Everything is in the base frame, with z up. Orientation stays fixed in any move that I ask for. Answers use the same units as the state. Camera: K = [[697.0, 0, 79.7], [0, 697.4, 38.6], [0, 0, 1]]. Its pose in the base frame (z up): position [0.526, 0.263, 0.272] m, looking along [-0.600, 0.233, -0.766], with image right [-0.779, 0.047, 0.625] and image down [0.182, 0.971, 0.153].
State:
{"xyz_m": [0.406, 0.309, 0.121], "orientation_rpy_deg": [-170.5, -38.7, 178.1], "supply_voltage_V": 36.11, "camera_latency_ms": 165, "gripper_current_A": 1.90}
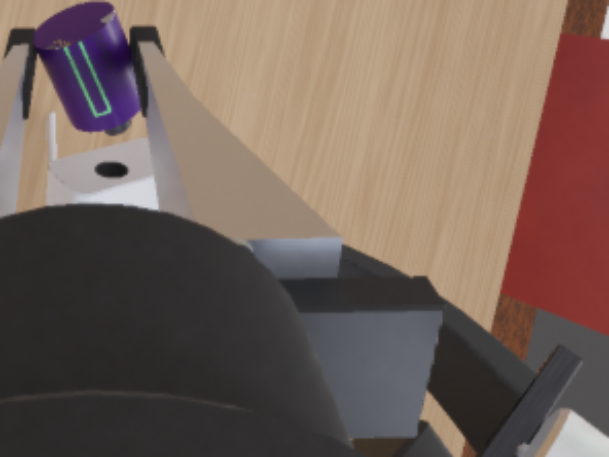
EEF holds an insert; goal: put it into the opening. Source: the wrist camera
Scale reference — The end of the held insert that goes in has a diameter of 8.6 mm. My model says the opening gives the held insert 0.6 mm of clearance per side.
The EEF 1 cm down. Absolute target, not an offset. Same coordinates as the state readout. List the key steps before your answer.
Now at [0.406, 0.309, 0.121]
Move by [0.000, 0.000, -0.010]
x: 0.406 + 0.000 = 0.406
y: 0.309 + 0.000 = 0.309
z: 0.121 - 0.010 = 0.111
Answer: [0.406, 0.309, 0.111]

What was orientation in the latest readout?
[-170.5, -38.7, 178.1]
